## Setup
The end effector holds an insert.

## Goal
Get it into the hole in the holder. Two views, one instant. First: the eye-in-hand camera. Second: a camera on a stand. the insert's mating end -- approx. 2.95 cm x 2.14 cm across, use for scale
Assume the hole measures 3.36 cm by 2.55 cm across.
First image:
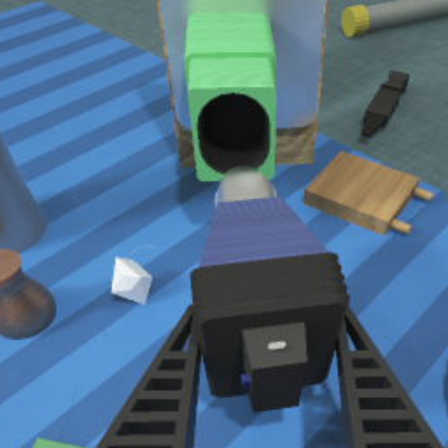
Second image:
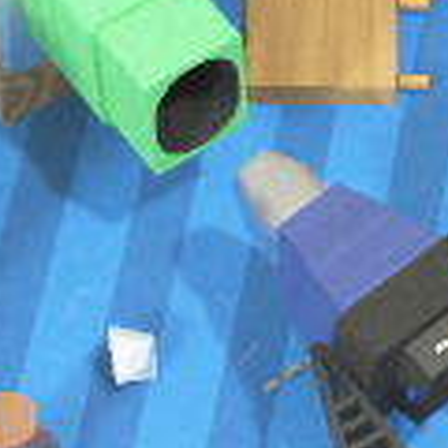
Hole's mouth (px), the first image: (234, 137)
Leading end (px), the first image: (242, 185)
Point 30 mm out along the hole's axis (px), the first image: (236, 185)
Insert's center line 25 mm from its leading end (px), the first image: (251, 239)
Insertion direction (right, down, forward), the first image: [-0.08, -0.77, 0.64]
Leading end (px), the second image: (253, 172)
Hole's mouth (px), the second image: (198, 107)
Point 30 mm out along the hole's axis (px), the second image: (261, 182)
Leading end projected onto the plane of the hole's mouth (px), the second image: (205, 115)
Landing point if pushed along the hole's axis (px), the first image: (239, 149)
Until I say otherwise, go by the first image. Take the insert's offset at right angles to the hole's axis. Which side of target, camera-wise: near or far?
Far.
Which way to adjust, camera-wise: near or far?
Near.
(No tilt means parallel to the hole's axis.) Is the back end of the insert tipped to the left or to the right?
right
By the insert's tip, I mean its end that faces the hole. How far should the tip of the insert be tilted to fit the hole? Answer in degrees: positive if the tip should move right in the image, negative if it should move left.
+4.8°
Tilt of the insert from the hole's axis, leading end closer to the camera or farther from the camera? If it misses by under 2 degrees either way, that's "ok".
Closer
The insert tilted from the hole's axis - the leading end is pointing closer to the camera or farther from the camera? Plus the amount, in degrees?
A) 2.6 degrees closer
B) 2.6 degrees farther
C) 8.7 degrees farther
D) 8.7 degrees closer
D
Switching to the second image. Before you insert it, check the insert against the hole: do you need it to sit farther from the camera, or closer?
Closer
